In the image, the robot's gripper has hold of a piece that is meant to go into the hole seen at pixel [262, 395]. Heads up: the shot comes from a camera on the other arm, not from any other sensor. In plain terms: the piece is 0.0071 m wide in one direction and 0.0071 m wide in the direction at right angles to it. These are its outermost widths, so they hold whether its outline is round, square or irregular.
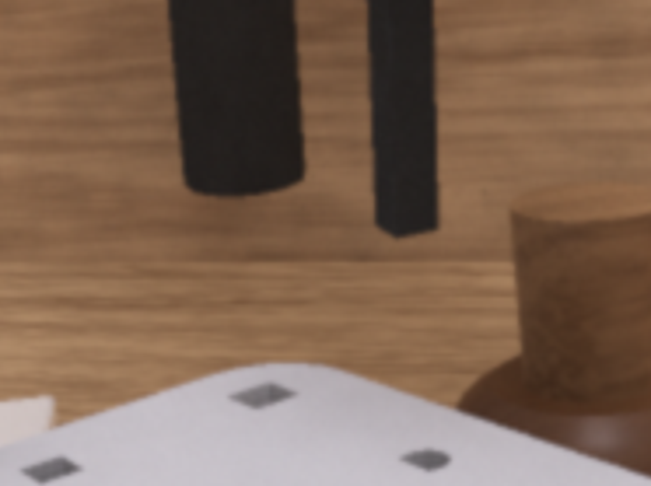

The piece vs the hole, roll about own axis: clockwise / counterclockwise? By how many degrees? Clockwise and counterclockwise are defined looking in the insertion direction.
Can't tell exactly from this view: probably between 37° clockwise and 4° clockwise. A closer look or another angle would help.
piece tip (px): (406, 227)

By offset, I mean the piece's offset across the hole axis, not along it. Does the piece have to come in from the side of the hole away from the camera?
Yes

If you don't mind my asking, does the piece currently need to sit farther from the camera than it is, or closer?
closer

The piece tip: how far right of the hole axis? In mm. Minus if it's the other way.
22.1

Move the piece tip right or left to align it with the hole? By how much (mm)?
22.1 mm left
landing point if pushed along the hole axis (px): (416, 349)
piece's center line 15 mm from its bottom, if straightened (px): (399, 123)

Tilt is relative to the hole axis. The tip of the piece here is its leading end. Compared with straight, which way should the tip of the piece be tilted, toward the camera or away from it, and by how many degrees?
Toward the camera, 5°
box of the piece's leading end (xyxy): [373, 216, 440, 239]
